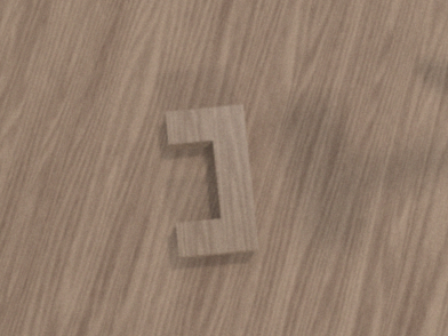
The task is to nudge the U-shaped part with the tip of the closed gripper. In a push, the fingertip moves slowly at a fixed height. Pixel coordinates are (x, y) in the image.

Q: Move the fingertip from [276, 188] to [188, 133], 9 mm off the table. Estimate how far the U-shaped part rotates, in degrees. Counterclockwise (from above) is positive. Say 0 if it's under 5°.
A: 32

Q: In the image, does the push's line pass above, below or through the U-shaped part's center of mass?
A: Above it

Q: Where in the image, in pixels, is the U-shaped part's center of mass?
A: [218, 181]

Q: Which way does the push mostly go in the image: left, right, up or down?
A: left
